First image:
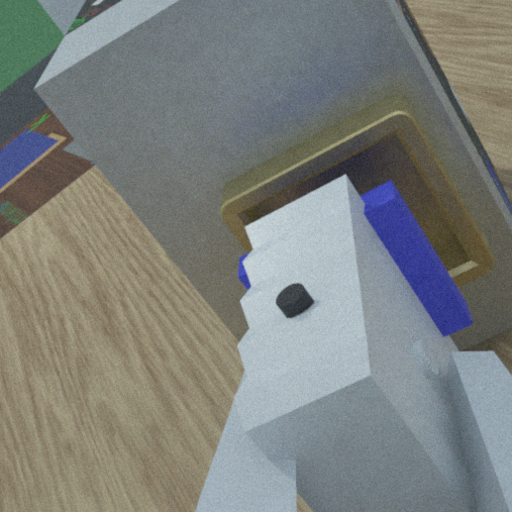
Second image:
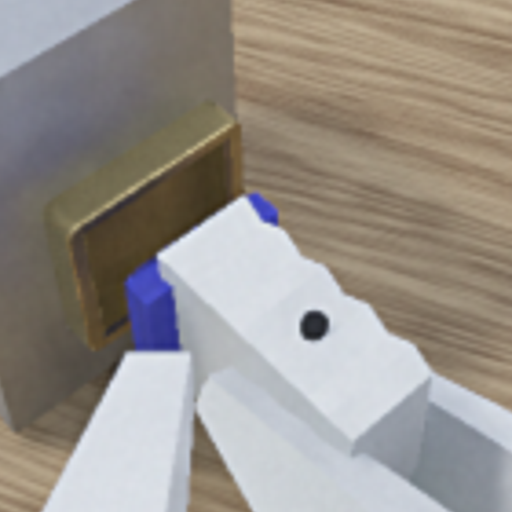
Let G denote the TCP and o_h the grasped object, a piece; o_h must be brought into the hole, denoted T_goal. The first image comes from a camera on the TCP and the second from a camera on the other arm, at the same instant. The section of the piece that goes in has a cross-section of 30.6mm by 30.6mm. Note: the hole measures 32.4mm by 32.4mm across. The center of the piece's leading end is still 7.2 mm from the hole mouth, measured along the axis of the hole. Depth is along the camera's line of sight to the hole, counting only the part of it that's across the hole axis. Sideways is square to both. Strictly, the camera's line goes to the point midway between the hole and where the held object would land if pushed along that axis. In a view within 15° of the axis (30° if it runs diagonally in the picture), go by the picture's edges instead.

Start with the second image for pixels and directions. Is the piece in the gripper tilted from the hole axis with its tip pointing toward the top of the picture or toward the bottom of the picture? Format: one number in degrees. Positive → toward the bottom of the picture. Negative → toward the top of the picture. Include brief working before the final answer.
Tip at (180, 269)
50 mm back along its center line: (363, 443)
If it were straight, that would be at (363, 443)
The difference has a component of 0.6 px toward the bottom of the picture
At about 5.8 px/mm, that's 0.6 / 5.8 = 0.1 mm
Its rear end leans asin(0.1 / 50) = 0° that way
Answer: 0
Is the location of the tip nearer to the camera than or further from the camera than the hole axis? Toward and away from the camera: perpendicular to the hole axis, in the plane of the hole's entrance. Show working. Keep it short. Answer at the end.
The second image: tip at (180, 269), hole at (165, 240)
The first image: tip at (353, 266), hole at (360, 240)
Let g be the gap along the axis, d the offset away from the second image's camera, and s the offset downward in the second image
s ≈ 2.0 mm
In the second image it looks 5.9 mm out along the axis: 0.86 g + 0.5 d = 5.9
In the first image it looks -1.9 mm across the axis (right is positive): 0.7 d - 0.72 s = -1.9
Solving: g = 7.2 mm, d = -0.7 mm
Answer: Nearer
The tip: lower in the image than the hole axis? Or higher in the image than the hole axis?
Lower
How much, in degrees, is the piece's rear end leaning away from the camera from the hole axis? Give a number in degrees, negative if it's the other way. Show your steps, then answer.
If it were straight, the piece would be seen about 61° from end-on
It's seen about 61° from end-on
Its rear end leans 61 - 61 = 0°
Answer: 0
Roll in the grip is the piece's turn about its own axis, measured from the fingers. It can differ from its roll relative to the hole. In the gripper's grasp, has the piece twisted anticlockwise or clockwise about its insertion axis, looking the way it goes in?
Anticlockwise
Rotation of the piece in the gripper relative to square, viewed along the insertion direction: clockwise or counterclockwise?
Counterclockwise
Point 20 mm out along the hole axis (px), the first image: (368, 301)
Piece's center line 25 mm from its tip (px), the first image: (364, 352)
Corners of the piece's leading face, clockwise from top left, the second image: (137, 268), (216, 213), (220, 271), (146, 324)
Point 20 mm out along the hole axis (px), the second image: (233, 304)
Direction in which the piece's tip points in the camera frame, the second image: [-0.68, -0.58, 0.45]
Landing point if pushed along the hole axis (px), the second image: (157, 247)
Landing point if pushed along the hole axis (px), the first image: (351, 245)
